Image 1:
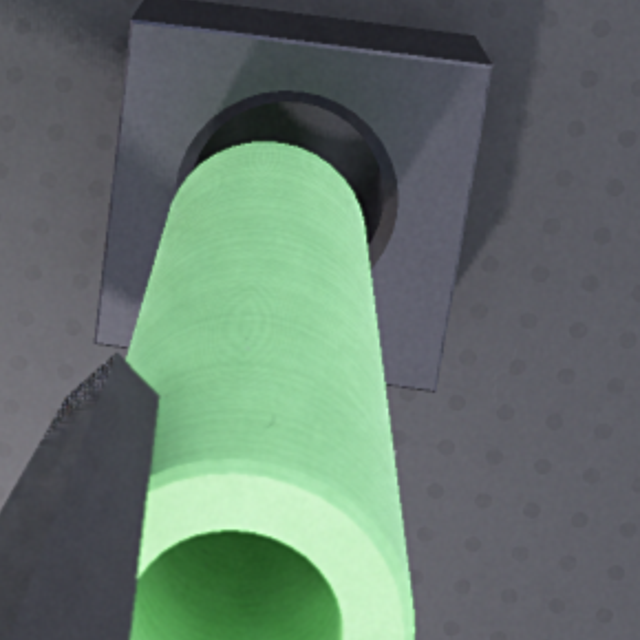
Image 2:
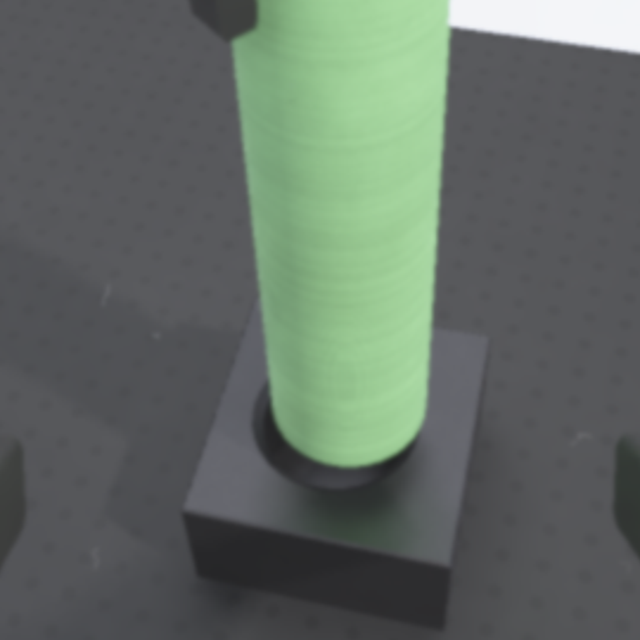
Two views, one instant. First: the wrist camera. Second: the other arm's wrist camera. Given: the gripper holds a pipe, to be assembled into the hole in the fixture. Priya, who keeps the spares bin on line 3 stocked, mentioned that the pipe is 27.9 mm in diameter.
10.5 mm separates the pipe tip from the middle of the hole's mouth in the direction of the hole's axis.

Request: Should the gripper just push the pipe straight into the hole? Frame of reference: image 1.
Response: Not yet. Move the pipe 3 mm right and 3 mm up in the image. Then push it straight in.
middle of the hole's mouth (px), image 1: (285, 200)
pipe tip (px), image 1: (264, 239)
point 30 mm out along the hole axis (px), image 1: (283, 258)
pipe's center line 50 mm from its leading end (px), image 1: (255, 360)
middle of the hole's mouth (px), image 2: (335, 417)
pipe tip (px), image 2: (348, 399)
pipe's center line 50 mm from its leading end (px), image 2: (344, 211)
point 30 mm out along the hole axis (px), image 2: (331, 321)
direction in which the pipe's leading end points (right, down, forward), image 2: [0.07, 0.66, 0.75]
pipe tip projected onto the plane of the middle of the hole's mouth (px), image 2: (349, 431)
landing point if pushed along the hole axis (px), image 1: (266, 219)

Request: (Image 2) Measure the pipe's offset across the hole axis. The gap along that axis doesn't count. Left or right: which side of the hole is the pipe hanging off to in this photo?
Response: right

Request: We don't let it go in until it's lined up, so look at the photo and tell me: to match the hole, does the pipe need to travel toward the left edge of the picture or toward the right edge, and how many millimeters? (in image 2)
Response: Toward the left edge, 3 mm
